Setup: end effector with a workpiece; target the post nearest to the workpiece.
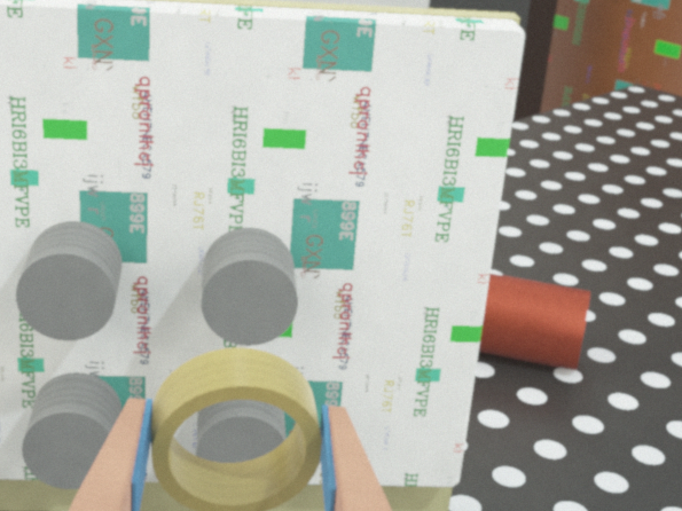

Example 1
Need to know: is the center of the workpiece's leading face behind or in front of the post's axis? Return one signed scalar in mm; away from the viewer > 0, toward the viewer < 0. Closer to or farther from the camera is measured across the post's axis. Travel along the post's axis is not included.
3

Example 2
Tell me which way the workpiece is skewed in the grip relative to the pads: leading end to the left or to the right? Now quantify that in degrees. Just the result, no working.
5° left

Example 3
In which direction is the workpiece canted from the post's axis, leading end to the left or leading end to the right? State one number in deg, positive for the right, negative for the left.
-3

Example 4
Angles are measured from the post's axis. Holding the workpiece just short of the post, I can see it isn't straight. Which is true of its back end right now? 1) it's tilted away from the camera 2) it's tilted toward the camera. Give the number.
1

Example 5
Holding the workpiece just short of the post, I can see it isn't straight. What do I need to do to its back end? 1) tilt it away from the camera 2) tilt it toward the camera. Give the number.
2

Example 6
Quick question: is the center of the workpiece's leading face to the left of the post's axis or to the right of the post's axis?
left

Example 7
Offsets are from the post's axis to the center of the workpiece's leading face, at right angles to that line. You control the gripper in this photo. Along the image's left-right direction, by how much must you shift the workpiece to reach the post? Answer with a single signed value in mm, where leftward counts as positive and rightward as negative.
-4 mm
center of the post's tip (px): (249, 303)
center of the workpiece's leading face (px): (233, 412)
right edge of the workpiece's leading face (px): (314, 407)
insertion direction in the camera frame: [-0.06, -0.40, 0.91]
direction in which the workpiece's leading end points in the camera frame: [-0.12, -0.50, 0.86]
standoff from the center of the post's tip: 45 mm
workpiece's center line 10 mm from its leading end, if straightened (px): (233, 439)
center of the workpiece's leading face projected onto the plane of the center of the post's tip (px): (232, 315)
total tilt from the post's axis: 7°
